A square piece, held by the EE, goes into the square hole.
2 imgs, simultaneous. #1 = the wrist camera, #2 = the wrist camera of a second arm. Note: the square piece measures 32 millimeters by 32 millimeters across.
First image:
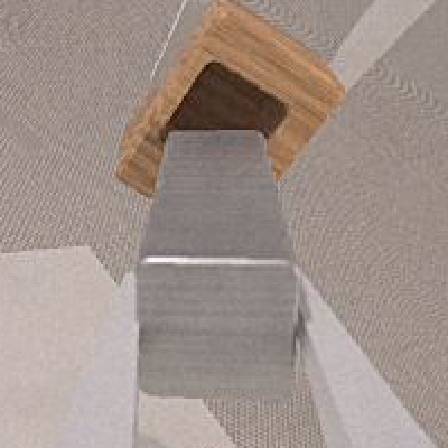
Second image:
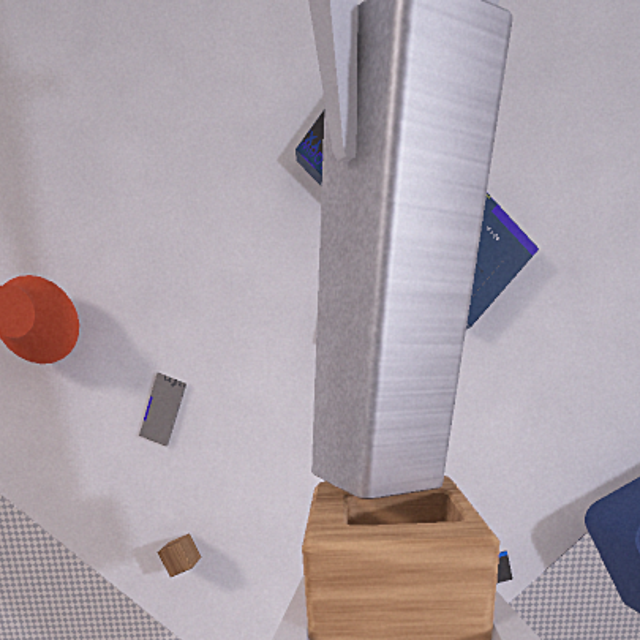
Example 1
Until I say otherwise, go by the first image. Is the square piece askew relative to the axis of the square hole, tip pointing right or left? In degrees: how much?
Right, 2°

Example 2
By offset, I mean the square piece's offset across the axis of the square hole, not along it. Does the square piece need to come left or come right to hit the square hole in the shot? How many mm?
Right, 5.8 mm

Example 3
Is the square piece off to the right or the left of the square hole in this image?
The left
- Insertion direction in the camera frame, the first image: [0.06, -0.46, 0.89]
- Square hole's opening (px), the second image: (400, 505)
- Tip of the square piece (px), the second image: (375, 480)
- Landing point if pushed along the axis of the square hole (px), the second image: (375, 493)

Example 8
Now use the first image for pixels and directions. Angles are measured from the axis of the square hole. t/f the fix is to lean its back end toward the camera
false
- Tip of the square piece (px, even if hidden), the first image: (214, 177)
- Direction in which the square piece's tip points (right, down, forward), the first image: [0.13, -0.37, 0.92]
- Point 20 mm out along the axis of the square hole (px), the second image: (401, 437)
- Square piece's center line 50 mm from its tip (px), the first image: (214, 229)
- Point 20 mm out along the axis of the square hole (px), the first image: (227, 146)

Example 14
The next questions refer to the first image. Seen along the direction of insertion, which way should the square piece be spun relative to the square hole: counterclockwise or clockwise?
It should be spun clockwise.
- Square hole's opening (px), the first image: (223, 125)
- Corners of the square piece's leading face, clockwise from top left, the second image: (310, 473), (384, 463), (443, 487), (363, 500)
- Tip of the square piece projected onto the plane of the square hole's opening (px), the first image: (213, 172)

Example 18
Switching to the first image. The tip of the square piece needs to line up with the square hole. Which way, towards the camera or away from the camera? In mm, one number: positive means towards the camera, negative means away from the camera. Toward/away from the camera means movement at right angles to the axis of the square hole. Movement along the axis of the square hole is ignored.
15.6

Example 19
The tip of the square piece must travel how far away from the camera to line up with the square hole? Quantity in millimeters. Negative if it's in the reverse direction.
-15.6
